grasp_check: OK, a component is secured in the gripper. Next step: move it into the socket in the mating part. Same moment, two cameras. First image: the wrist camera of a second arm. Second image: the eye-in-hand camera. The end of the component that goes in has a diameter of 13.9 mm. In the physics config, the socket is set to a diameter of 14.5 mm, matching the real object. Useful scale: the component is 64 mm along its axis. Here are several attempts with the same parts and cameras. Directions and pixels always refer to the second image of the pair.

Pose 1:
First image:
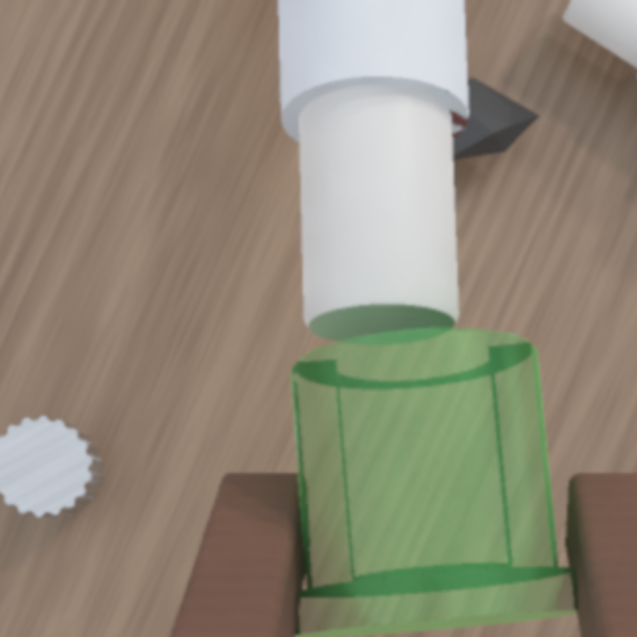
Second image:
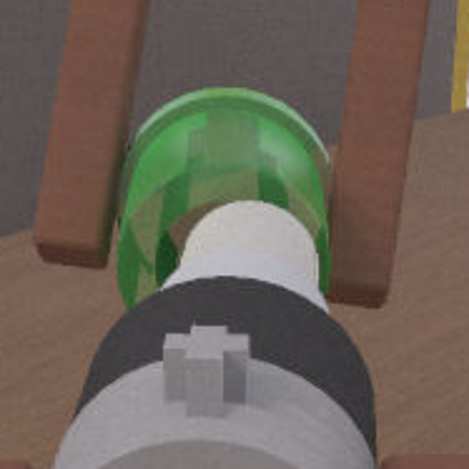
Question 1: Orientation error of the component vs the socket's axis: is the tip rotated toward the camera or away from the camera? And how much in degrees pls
0 degrees

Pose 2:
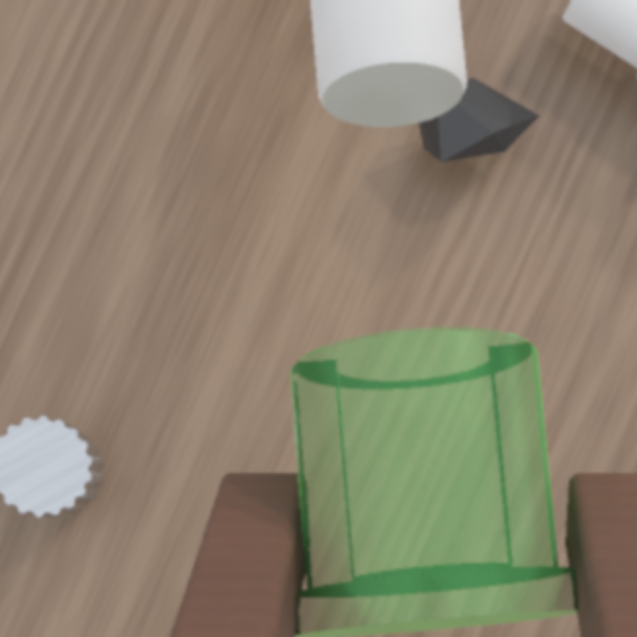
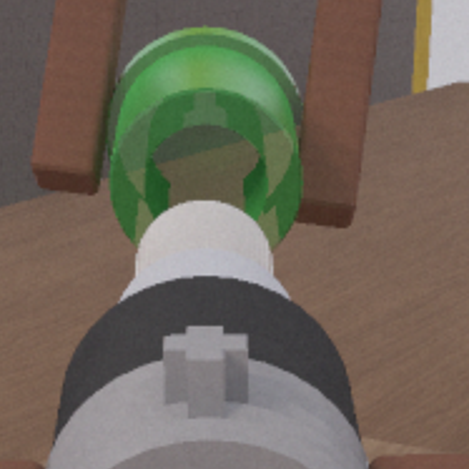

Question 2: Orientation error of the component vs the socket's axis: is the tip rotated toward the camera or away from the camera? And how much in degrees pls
0 degrees

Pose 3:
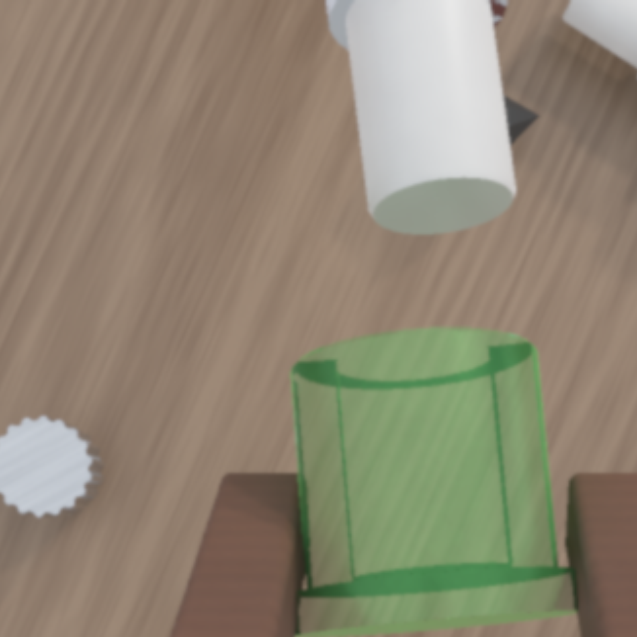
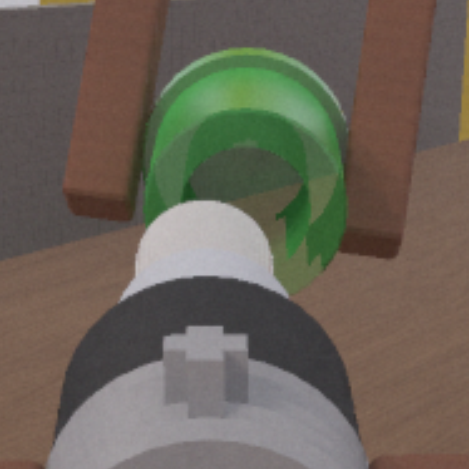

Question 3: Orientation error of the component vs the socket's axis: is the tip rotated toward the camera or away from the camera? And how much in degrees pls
Toward, 1 degree

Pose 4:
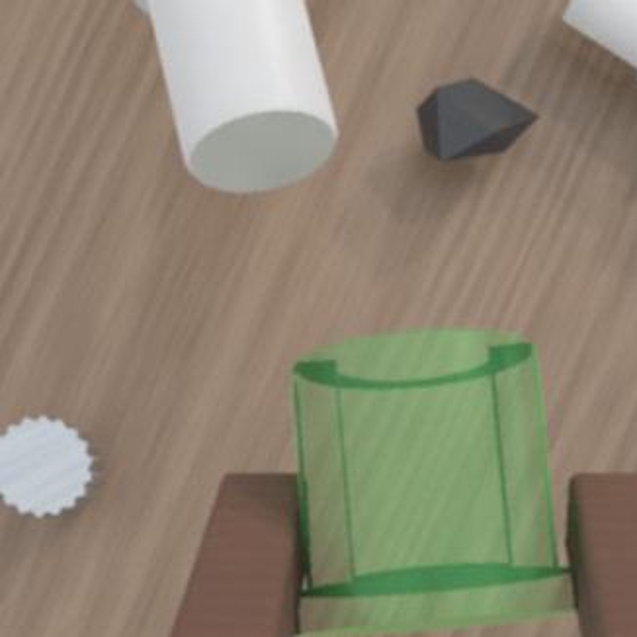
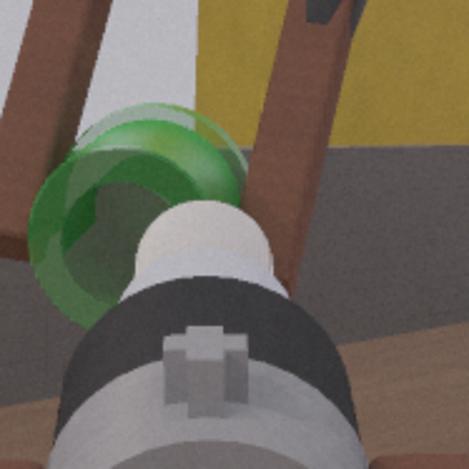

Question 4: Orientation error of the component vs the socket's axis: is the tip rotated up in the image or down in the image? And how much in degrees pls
Up, 7 degrees

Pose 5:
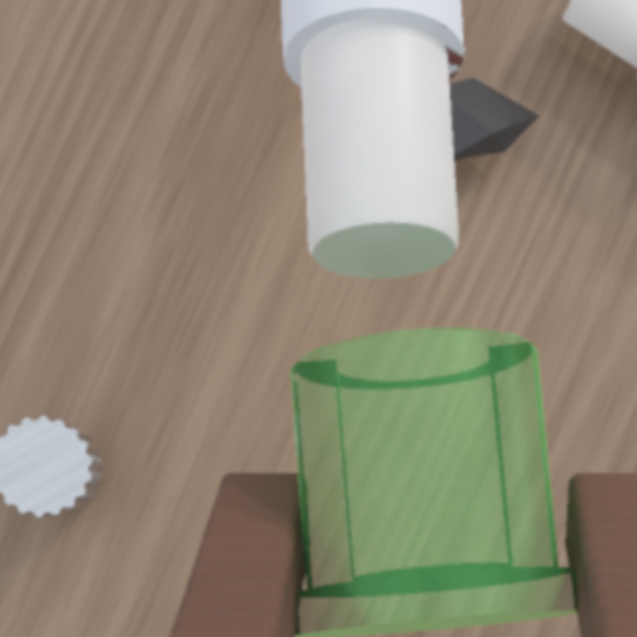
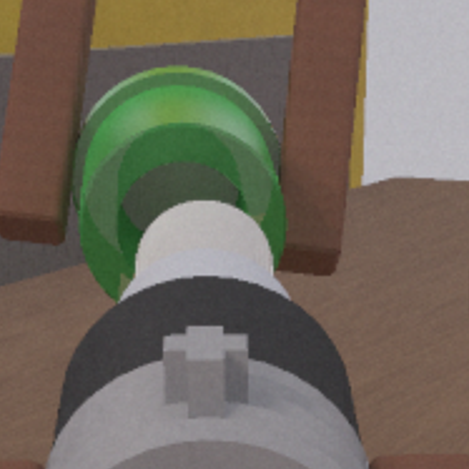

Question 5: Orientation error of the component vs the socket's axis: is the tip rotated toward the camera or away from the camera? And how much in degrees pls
Toward, 3 degrees
